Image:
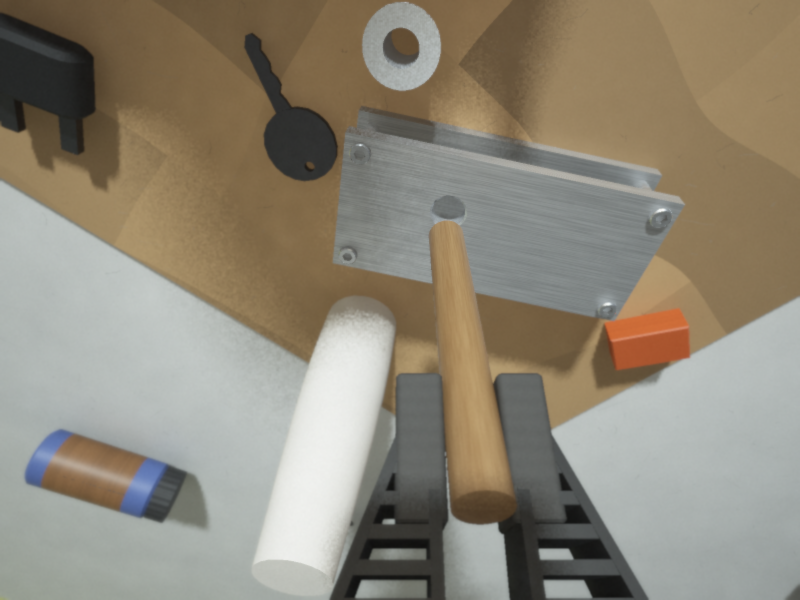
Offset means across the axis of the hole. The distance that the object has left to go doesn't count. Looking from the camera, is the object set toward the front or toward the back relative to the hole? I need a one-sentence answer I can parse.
It is set toward the front.

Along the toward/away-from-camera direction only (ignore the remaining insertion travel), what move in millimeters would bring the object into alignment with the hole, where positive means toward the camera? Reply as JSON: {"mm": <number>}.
{"mm": -4}

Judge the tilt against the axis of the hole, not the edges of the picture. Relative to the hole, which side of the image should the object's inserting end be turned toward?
Right

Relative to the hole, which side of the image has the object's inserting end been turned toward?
Left

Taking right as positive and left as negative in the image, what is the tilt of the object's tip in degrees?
-6°
